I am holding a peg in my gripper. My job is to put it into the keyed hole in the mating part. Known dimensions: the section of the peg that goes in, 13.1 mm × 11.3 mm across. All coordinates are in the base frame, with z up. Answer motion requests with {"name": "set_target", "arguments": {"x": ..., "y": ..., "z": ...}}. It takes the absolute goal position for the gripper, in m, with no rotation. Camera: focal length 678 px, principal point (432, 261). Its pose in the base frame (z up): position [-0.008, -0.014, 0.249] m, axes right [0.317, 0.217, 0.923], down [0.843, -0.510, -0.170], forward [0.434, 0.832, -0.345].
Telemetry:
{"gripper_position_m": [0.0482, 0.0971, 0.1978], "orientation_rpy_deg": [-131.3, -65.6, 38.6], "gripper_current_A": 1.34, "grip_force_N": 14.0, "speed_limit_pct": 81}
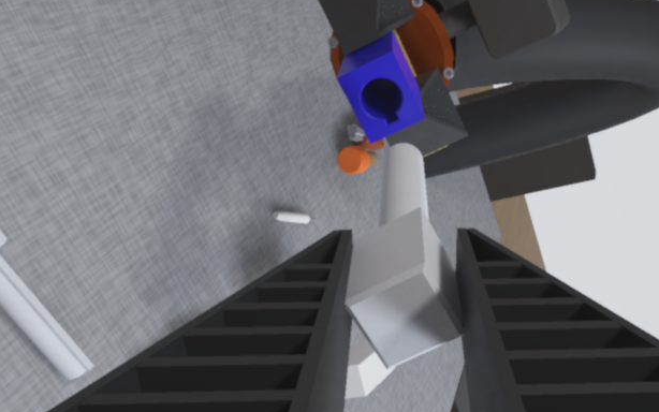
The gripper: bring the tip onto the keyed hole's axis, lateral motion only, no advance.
{"name": "set_target", "arguments": {"x": 0.0321, "y": 0.0969, "z": 0.1970}}
